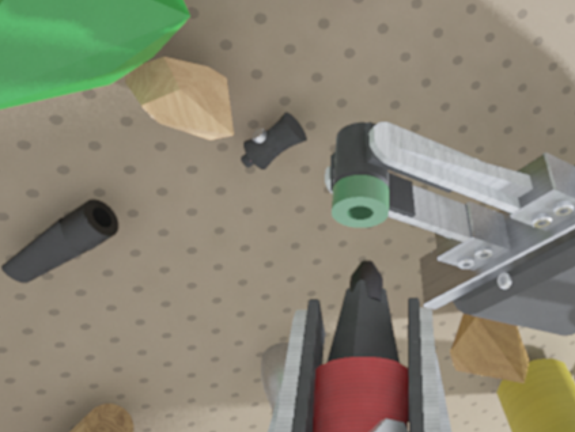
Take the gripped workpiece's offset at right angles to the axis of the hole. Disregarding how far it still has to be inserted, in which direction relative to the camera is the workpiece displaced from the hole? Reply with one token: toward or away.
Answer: toward
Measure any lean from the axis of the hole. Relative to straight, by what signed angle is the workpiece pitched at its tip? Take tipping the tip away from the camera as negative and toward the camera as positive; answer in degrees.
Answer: -3°
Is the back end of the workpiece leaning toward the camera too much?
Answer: Yes
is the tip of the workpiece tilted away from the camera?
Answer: yes
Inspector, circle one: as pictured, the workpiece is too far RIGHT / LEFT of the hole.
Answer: Right
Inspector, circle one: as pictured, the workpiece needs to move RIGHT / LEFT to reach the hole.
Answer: Left
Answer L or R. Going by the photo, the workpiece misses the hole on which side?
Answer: R
